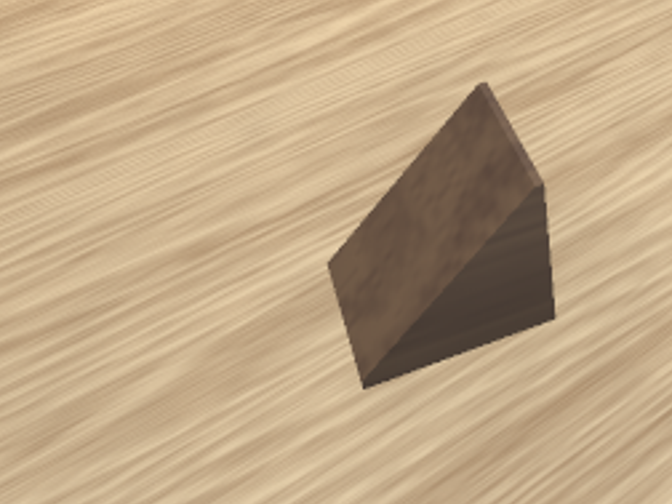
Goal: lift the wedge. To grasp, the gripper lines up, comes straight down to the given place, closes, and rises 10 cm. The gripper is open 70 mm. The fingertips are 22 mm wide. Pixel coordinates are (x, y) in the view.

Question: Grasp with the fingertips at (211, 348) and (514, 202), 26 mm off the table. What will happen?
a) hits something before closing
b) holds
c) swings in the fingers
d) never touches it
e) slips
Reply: a
